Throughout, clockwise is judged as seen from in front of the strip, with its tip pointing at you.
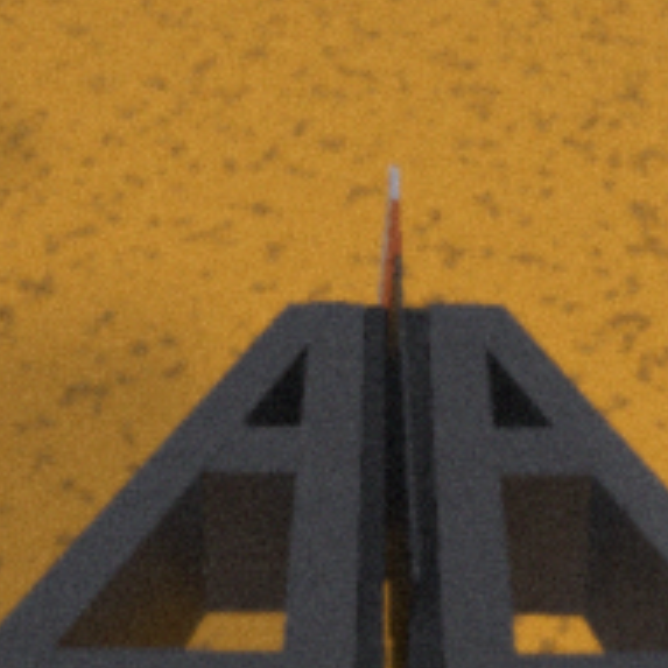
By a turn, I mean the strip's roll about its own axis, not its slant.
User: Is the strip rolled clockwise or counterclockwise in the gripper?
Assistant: counterclockwise

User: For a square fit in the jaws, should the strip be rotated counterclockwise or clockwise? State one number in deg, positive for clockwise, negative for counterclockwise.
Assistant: 4
